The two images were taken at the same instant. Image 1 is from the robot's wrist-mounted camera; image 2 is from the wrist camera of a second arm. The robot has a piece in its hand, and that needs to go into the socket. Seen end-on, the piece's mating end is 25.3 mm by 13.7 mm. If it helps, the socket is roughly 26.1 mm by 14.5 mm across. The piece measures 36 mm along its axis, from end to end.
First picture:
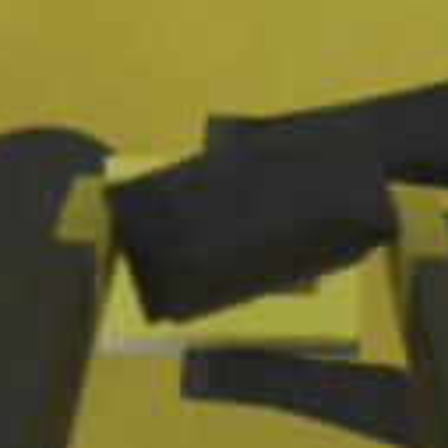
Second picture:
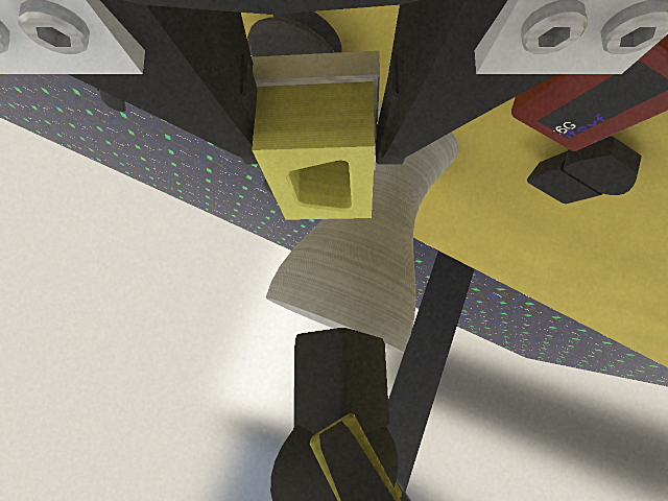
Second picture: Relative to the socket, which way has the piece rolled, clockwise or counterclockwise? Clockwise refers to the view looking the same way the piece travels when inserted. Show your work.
Across its leading end, its midline runs from (312, 337) to (367, 333)
Matched to the socket, that would run from (308, 336) to (369, 334)
So it's rolled about 20° counterclockwise
Answer: counterclockwise
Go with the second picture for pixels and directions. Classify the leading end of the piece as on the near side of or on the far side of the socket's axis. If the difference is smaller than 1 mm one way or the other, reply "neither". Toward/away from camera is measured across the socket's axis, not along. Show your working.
Leading end at (338, 335), socket at (321, 189)
Gap along the axis ≈ 36.8 mm
Pushed straight in, it lands at (339, 183)
Its miss has a component of 6.2 px to the near side
Scale that way ≈ 1.88 px/mm
Offset = 6.2 / 1.88 = 3.3 mm
Answer: near side
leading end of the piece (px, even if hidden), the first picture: (251, 242)
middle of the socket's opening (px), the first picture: (231, 245)
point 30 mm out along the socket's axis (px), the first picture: (229, 212)
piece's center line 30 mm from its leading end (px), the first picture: (253, 208)
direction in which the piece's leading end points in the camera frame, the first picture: [0.00, 0.13, 0.99]
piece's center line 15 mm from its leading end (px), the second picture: (340, 410)
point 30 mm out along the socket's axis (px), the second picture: (319, 306)
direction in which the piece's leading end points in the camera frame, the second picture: [-0.02, -0.95, 0.32]
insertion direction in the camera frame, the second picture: [0.01, -0.95, 0.32]
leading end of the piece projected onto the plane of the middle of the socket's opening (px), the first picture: (250, 278)
